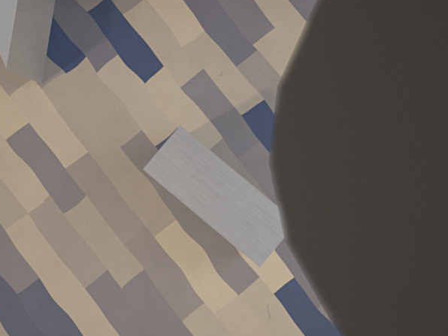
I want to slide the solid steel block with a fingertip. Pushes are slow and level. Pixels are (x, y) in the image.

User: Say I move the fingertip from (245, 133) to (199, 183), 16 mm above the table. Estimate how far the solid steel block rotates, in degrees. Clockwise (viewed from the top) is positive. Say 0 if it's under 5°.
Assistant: -32
